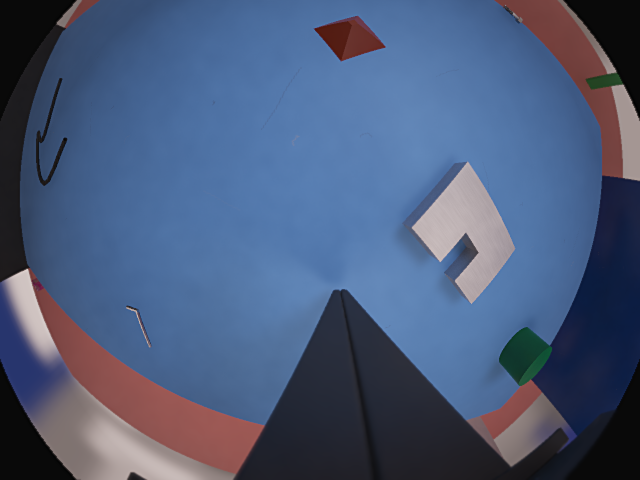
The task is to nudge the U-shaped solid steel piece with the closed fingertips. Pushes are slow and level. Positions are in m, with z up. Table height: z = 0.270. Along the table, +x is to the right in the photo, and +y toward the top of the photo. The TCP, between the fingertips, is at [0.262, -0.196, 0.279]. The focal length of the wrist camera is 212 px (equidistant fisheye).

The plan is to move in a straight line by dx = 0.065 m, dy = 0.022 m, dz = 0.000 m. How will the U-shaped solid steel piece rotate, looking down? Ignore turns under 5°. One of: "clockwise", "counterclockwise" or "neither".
neither

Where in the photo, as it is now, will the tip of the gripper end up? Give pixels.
[452, 252]

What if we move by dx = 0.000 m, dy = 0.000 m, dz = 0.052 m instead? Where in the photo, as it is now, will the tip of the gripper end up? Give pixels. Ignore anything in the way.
[353, 365]

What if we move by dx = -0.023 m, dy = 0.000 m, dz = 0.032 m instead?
[288, 330]
